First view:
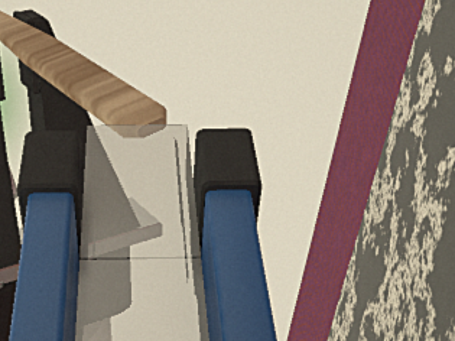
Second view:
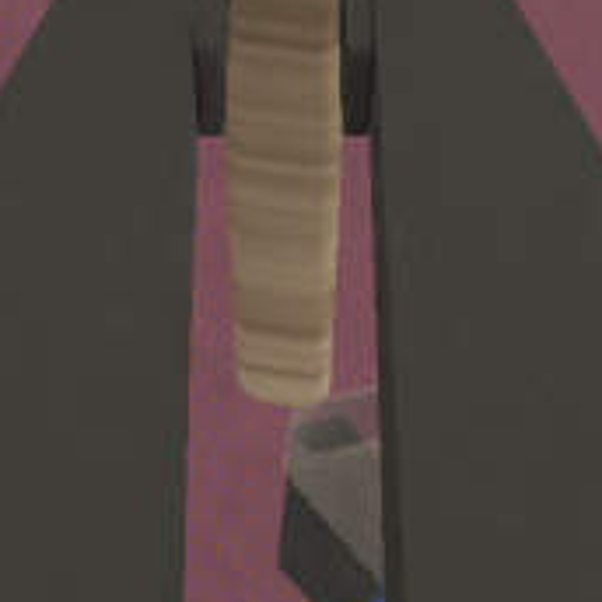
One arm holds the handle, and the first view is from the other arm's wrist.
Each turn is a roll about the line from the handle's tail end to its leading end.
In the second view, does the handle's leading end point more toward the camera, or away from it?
Away
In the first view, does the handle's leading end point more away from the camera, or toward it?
Toward
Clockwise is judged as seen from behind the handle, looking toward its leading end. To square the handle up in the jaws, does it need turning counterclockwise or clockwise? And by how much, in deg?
10 deg counterclockwise
